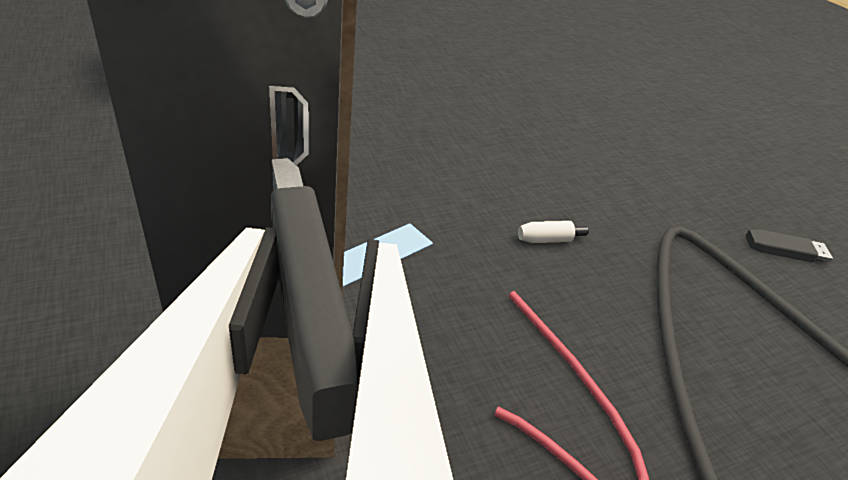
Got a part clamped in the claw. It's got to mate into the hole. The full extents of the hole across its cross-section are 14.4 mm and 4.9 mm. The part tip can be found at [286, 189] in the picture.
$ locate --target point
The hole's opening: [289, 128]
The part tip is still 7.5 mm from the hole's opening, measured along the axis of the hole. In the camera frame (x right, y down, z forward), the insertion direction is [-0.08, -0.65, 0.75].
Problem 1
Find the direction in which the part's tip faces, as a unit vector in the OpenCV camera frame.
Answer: [-0.29, -0.67, 0.68]
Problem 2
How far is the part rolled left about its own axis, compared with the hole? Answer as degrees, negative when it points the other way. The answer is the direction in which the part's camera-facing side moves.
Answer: 0
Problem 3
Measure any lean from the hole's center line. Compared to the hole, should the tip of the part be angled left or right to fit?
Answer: Right.
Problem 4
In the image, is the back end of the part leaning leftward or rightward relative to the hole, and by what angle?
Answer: Rightward, 13°
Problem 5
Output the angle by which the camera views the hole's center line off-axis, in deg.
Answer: 31
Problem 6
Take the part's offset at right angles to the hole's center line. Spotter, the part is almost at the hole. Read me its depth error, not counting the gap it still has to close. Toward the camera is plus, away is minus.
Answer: -8 mm
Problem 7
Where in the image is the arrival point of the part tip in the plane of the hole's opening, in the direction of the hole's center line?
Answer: [290, 166]
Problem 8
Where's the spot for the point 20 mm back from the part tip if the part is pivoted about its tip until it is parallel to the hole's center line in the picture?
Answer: [273, 265]
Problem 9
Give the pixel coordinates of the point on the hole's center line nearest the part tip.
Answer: [285, 150]
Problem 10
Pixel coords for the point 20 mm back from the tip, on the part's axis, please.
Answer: [302, 267]
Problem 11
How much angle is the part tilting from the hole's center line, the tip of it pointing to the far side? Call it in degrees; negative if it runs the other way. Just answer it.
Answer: 0
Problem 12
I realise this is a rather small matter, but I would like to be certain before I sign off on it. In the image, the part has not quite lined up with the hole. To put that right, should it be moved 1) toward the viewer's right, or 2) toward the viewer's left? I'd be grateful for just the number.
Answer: 2
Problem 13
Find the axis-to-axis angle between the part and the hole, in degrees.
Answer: 13
